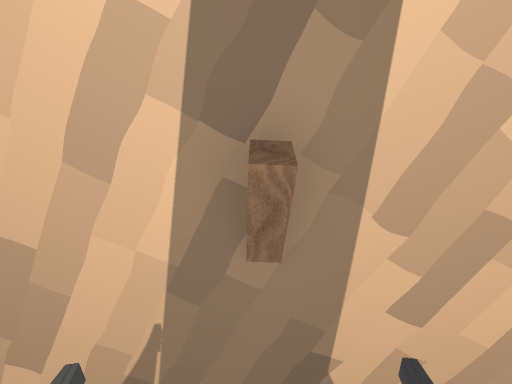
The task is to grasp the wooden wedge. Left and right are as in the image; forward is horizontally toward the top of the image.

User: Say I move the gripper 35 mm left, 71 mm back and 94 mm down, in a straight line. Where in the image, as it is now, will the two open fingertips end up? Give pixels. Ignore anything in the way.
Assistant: [121, 310] and [271, 307]

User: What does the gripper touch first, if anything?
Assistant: Nothing
